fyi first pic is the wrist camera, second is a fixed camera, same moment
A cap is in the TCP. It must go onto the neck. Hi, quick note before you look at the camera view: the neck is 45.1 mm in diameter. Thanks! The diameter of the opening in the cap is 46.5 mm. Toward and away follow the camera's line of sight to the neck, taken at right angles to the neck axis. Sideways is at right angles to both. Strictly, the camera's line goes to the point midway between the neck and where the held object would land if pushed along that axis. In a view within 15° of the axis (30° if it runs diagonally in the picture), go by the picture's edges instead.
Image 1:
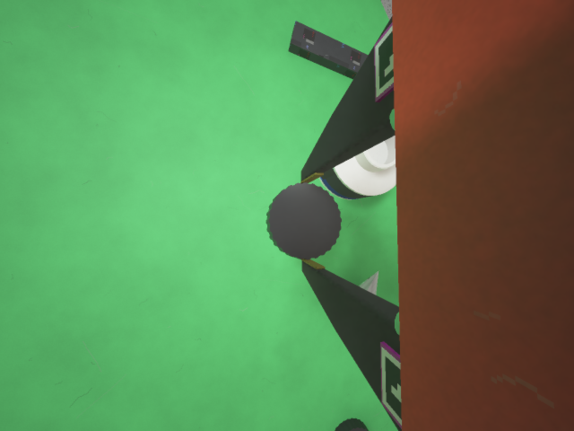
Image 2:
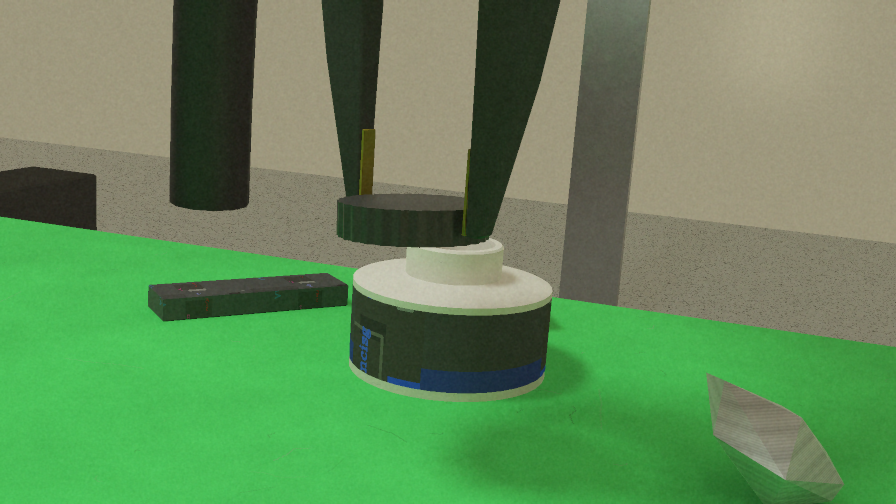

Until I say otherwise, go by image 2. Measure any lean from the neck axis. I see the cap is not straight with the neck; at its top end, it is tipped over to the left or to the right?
It is tipped to the left.

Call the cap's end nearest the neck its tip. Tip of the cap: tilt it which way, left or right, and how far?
2° to the left

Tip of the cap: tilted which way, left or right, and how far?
2° to the right

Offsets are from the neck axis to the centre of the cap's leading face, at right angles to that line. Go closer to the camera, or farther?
Farther.

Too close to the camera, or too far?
Too close.

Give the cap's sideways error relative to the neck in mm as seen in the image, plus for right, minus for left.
-17 mm

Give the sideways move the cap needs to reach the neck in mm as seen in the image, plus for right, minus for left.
+17 mm

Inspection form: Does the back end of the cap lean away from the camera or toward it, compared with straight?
The back end leans 3° away from the camera.

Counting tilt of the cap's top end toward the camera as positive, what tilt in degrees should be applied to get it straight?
3°

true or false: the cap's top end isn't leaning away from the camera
false
